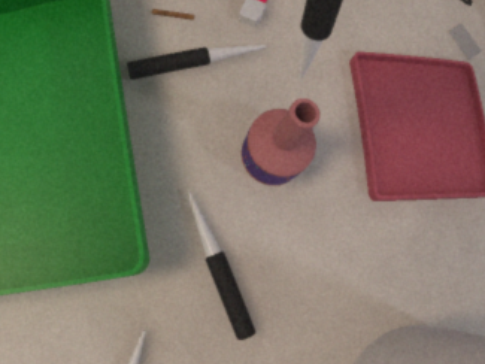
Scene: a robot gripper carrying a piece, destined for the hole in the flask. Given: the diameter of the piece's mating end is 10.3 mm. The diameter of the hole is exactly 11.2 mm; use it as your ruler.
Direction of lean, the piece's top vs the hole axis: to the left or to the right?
left
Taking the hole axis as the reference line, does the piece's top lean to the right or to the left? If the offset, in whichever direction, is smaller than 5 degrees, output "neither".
left
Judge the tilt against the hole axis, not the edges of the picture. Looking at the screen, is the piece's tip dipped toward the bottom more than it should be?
Yes
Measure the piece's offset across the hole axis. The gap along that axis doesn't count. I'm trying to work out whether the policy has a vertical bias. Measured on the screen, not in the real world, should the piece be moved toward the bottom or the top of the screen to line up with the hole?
Bottom
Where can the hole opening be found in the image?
[305, 112]
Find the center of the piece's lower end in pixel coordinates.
[301, 76]
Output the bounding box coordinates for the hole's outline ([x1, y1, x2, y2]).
[295, 102, 315, 122]
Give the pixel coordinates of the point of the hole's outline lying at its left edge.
[295, 112]
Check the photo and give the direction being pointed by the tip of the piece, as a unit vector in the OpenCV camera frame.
[0.13, 0.18, 0.97]
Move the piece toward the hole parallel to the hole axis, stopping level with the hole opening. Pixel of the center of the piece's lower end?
[297, 83]
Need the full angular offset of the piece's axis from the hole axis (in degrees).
7
